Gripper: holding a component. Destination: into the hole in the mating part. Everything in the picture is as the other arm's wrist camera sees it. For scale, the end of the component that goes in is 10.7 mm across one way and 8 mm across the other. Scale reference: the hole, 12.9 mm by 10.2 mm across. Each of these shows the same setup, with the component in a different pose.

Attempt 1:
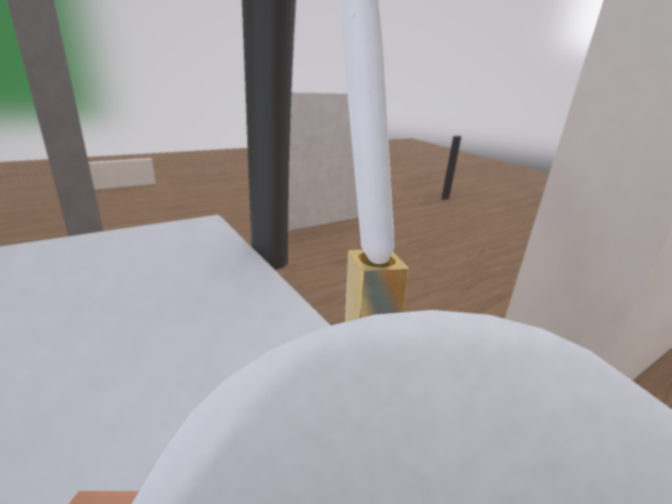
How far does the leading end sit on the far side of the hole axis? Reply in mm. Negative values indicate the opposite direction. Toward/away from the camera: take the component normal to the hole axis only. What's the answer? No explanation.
-1.5
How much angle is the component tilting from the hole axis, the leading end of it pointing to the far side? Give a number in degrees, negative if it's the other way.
+3
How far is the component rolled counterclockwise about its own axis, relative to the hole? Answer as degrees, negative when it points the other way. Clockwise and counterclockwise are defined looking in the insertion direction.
+13
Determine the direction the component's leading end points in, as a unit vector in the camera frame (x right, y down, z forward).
[0.11, 0.92, 0.37]

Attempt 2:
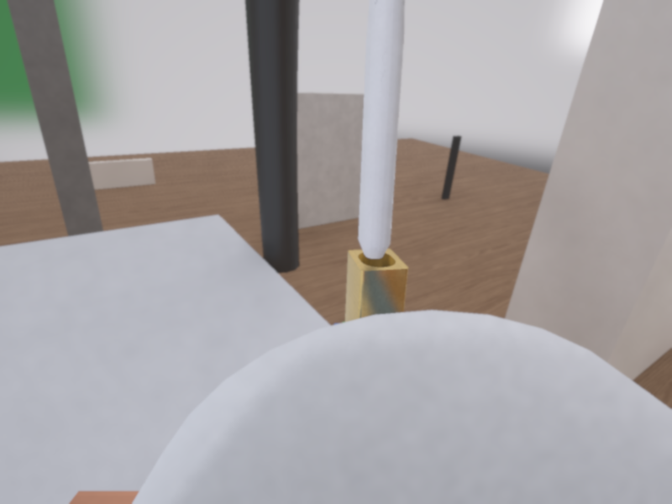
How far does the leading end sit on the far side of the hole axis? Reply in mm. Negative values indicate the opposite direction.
-3.8
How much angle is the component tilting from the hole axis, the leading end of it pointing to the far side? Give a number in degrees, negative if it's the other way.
-1
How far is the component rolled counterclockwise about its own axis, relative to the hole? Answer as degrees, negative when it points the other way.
-1
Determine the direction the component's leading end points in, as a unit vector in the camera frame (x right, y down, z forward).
[-0.02, 0.94, 0.34]
